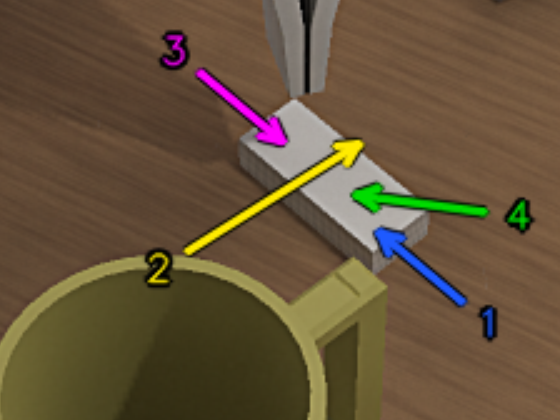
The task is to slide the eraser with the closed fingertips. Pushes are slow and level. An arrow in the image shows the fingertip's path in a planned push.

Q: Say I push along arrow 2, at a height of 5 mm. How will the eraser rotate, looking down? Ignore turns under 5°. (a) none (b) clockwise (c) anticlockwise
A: b

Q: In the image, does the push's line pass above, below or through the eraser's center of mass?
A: Above it

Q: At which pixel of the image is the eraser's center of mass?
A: (332, 186)
